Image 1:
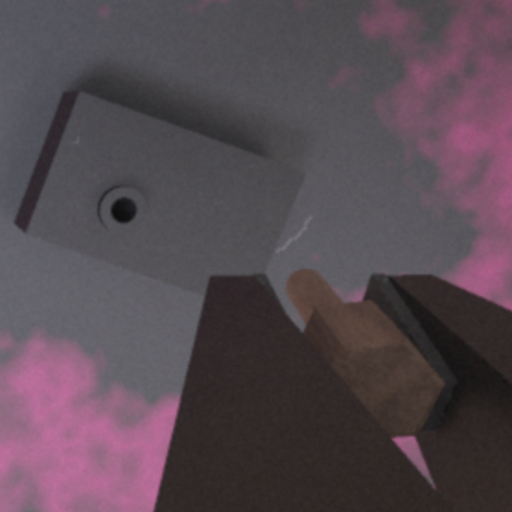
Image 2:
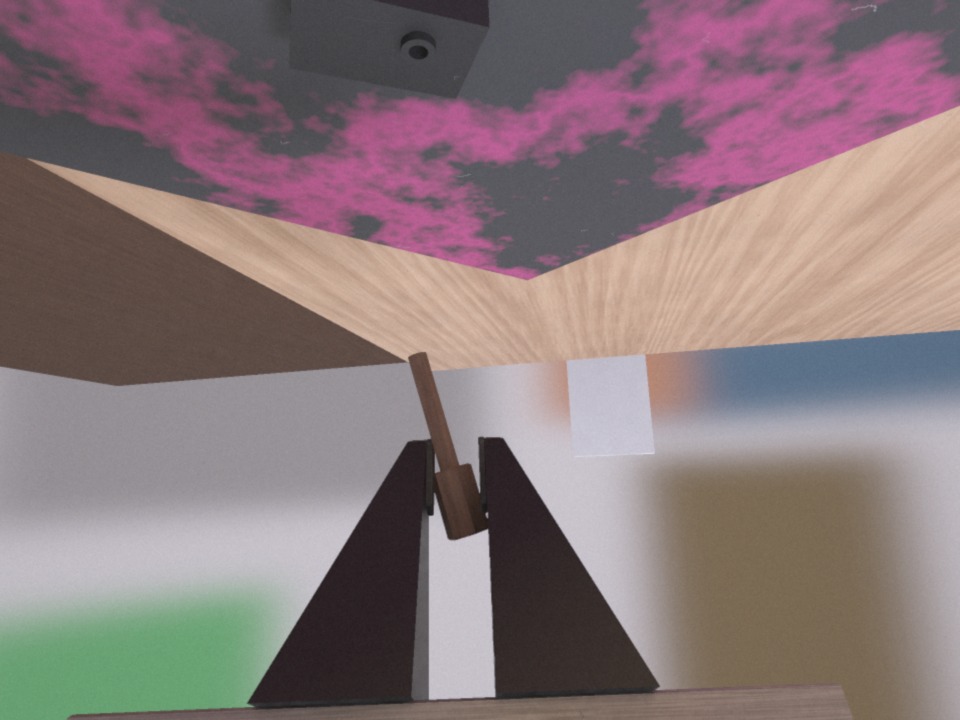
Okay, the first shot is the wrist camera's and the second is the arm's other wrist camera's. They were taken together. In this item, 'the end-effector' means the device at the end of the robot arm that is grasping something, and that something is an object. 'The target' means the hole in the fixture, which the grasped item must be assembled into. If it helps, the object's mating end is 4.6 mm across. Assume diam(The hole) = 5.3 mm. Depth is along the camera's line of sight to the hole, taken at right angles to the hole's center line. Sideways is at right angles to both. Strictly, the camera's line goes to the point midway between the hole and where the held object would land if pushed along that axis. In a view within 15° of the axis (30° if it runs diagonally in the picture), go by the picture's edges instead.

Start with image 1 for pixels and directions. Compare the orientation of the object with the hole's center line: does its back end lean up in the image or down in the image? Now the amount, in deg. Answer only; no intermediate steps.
down, 7°
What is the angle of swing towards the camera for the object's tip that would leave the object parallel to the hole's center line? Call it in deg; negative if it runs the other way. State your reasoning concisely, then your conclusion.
Tip at (305, 286)
30 mm back along its center line: (351, 351)
If it were straight, that would be at (438, 345)
The difference has a component of 68.1 px towards the camera
At about 10.19 px/mm, that's 68.1 / 10.19 = 6.7 mm
Its back end leans asin(6.7 / 30) = 13° that way, so its tip points away from the camera
=> +13
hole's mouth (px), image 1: (123, 210)
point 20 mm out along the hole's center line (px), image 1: (151, 222)
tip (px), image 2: (417, 355)
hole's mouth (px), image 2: (418, 52)
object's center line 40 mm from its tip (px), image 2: (465, 521)
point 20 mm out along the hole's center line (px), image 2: (419, 120)
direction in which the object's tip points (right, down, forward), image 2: [-0.29, -0.93, 0.21]
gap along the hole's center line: 82.3 mm
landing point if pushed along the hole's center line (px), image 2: (411, 52)
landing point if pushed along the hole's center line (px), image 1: (133, 210)
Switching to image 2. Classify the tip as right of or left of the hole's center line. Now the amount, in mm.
left, 1.9 mm
